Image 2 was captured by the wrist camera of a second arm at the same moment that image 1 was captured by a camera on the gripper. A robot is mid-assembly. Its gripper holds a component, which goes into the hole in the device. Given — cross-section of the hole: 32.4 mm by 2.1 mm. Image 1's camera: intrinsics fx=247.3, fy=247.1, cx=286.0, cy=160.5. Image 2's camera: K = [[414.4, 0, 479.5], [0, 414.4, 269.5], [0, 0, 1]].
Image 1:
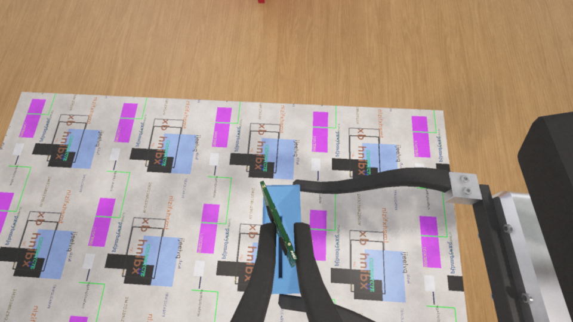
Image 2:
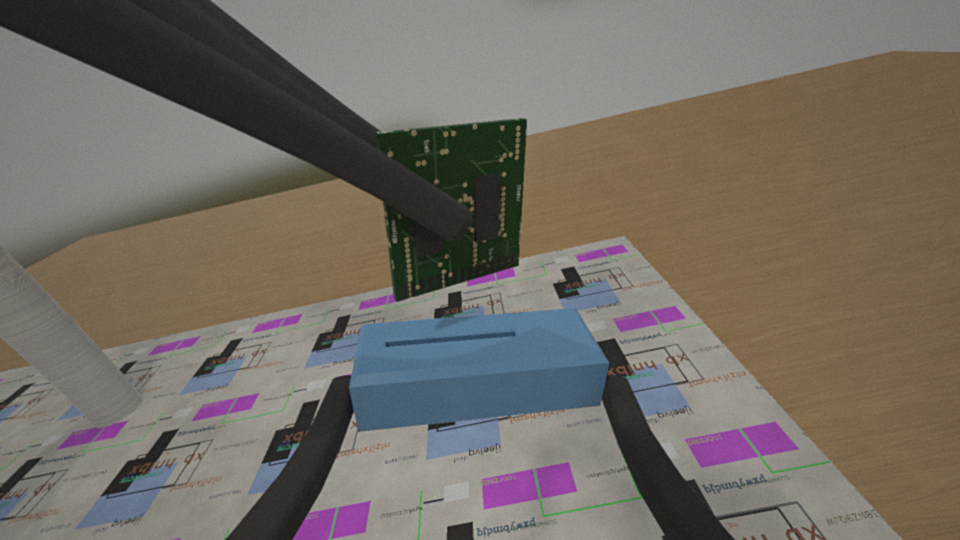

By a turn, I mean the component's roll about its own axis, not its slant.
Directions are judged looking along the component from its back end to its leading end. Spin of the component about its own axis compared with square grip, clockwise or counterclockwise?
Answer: Counterclockwise
